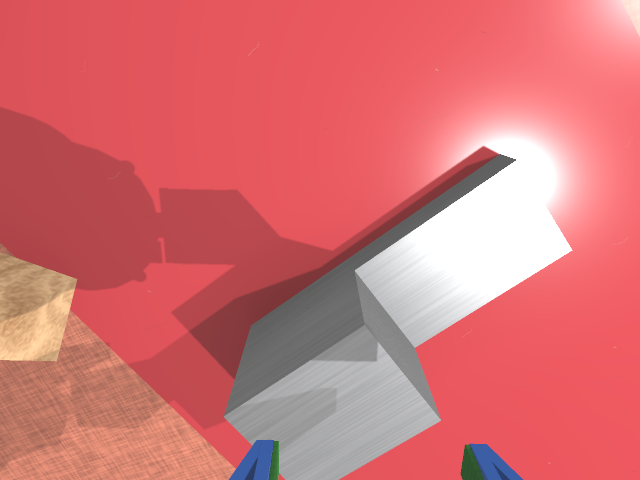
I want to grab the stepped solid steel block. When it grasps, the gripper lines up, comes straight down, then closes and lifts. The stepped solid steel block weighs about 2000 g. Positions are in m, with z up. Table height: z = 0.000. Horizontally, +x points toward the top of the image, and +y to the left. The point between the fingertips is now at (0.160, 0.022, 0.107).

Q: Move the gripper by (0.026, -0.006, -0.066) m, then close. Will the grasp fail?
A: Yes

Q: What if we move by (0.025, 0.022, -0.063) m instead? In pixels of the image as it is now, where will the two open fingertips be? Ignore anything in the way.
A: (231, 268) and (356, 270)

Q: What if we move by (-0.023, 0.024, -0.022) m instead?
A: (210, 461) and (356, 464)

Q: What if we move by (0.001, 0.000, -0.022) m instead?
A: (285, 396) and (440, 399)

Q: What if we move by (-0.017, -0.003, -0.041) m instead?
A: (299, 404) and (431, 406)

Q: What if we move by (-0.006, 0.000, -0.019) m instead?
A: (285, 422) and (440, 425)
